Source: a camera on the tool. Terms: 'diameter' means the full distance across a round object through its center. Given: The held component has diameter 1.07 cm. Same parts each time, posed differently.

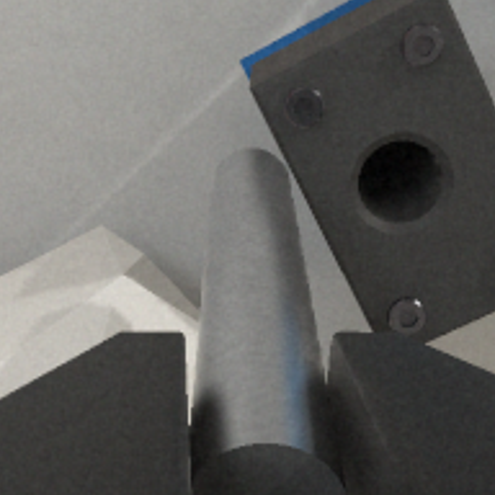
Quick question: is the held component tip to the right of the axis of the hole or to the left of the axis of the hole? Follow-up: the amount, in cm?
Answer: left, 2.07 cm

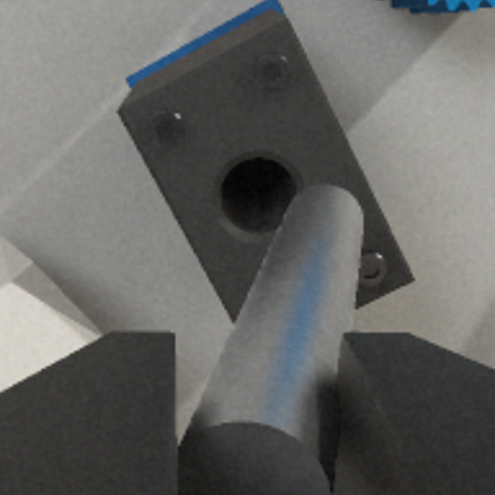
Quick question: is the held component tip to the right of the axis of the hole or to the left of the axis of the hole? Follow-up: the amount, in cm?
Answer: right, 0.81 cm

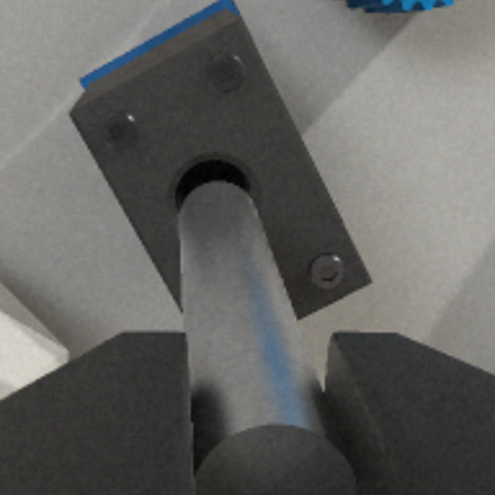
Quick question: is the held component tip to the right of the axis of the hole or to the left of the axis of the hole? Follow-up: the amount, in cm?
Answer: 0.00 cm
